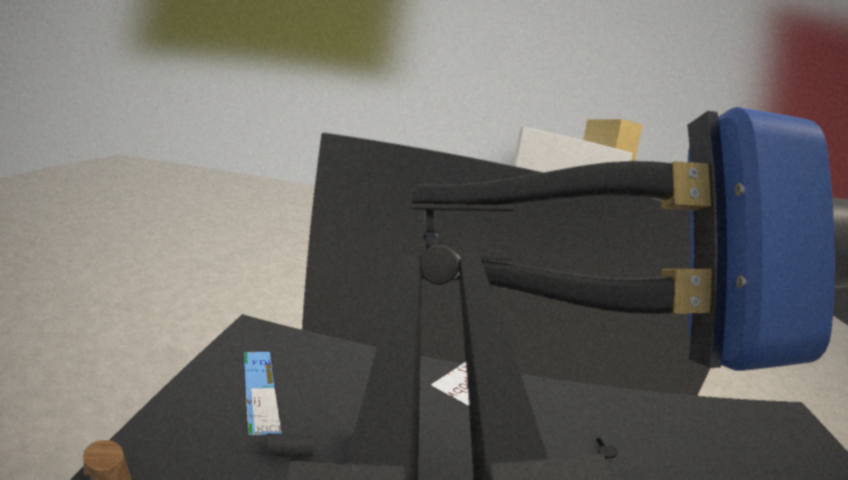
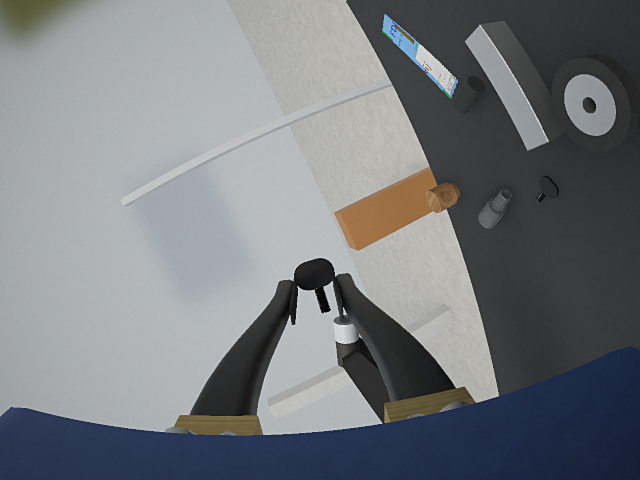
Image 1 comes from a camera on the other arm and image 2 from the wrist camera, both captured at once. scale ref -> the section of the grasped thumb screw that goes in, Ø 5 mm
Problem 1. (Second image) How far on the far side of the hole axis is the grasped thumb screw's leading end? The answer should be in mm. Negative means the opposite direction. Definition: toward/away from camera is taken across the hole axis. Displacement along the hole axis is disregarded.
4
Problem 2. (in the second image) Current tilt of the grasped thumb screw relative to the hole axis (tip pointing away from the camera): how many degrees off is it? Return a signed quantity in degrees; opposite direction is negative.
-10
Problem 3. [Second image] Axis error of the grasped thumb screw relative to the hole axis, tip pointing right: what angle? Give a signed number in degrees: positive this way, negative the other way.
11
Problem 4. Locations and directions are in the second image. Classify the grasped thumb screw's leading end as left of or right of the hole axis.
left
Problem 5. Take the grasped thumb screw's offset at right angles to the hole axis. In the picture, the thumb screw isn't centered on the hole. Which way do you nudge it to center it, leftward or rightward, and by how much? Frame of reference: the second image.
Rightward, 9 mm
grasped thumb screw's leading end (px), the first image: [432, 240]
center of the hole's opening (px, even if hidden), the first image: [444, 265]
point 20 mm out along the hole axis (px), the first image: [447, 265]
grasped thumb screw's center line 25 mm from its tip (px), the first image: [427, 231]
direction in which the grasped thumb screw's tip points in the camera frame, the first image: [0.07, 0.14, -0.99]
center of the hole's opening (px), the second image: [345, 319]
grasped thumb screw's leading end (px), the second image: [326, 311]
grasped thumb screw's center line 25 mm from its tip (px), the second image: [310, 261]
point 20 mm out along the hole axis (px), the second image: [342, 279]
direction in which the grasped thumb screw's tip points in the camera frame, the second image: [0.30, 0.96, -0.01]
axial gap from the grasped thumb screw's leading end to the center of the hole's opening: 3 mm
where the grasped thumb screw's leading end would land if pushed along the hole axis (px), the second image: [326, 318]
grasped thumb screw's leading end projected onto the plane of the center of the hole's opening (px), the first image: [432, 239]
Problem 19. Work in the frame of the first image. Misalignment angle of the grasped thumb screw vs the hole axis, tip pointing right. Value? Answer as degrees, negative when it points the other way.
10
